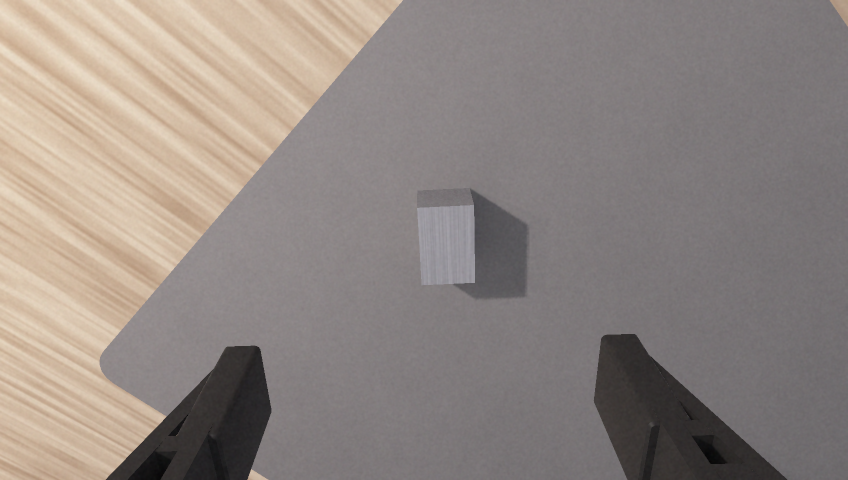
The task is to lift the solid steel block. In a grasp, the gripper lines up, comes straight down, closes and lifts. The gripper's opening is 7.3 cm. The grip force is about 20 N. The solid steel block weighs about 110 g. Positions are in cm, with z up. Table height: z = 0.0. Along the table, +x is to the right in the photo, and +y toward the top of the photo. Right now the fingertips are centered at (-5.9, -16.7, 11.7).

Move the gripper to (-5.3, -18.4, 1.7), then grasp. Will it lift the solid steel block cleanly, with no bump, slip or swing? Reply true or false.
true

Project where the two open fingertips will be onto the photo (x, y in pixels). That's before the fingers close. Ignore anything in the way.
(351, 256) and (533, 250)

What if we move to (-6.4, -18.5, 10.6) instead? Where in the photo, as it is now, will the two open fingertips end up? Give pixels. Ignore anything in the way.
(267, 411) and (556, 402)

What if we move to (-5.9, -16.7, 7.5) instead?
(303, 287) and (553, 279)

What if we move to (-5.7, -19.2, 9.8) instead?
(303, 410) and (572, 402)

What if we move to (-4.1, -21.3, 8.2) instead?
(371, 427) and (603, 420)

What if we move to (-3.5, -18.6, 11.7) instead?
(377, 446) and (687, 437)
